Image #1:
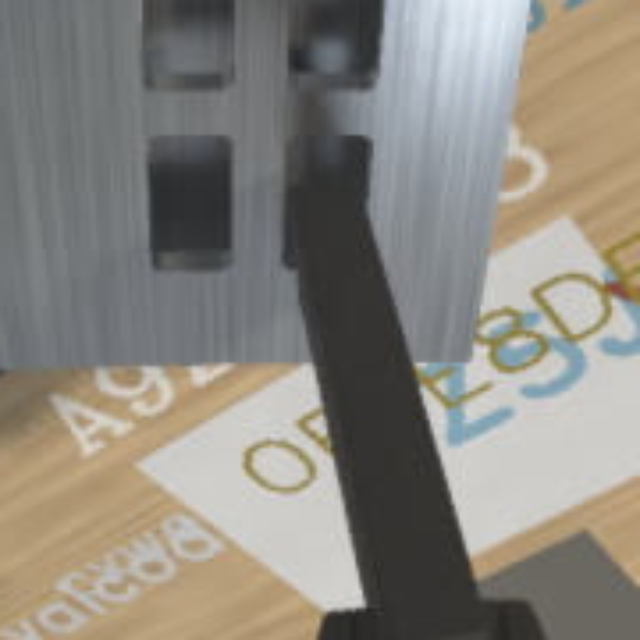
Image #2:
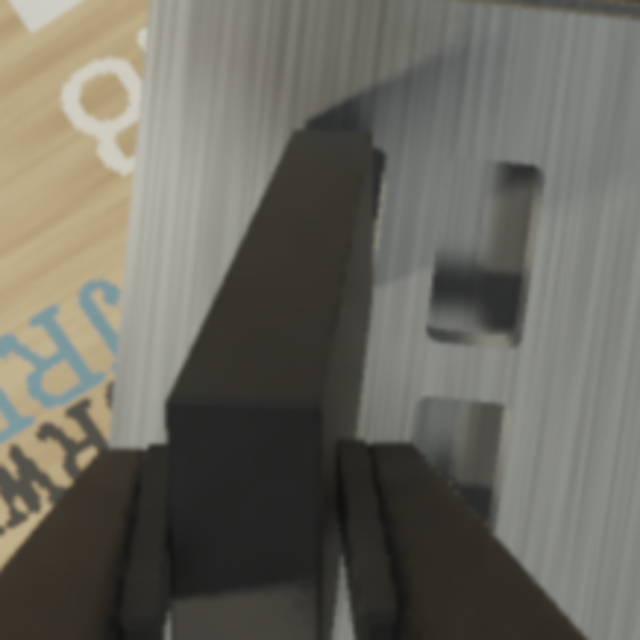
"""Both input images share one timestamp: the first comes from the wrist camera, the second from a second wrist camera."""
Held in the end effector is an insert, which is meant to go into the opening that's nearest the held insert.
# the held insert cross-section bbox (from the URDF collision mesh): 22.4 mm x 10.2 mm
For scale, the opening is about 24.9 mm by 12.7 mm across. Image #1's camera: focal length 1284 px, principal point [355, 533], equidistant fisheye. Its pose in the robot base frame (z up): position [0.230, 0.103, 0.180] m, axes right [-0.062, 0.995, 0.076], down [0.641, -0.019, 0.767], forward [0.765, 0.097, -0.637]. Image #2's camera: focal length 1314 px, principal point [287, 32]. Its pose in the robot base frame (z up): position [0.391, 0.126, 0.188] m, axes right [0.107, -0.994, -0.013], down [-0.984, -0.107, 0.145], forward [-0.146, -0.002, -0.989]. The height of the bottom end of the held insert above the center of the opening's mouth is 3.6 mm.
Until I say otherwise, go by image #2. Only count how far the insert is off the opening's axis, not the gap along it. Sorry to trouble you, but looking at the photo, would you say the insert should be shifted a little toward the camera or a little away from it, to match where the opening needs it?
away
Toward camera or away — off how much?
4 mm toward the camera.
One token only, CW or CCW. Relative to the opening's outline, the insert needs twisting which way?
CW
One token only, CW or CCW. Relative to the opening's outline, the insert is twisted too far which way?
CCW
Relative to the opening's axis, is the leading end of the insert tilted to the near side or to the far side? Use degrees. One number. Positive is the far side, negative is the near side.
1
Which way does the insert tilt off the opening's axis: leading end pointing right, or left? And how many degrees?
5° right
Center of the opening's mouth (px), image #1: [325, 205]
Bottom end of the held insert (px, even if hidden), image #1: [327, 240]
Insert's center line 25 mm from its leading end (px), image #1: [355, 351]
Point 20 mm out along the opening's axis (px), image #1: [334, 289]
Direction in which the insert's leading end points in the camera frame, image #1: [-0.17, -0.76, 0.63]
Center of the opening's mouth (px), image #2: [329, 237]
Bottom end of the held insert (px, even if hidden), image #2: [332, 216]
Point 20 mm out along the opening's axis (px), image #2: [332, 290]
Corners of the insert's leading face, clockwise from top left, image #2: [294, 132], [369, 133], [369, 300], [296, 298]
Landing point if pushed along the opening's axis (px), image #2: [331, 208]
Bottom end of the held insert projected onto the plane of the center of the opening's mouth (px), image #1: [325, 225]
